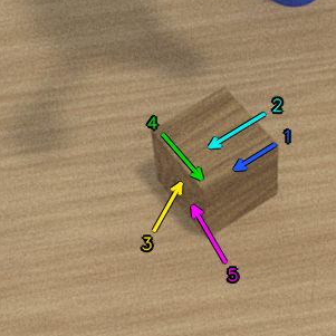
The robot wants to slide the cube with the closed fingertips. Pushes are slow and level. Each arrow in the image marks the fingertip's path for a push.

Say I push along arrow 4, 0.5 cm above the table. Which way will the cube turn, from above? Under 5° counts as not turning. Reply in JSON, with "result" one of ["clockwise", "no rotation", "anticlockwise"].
{"result": "anticlockwise"}
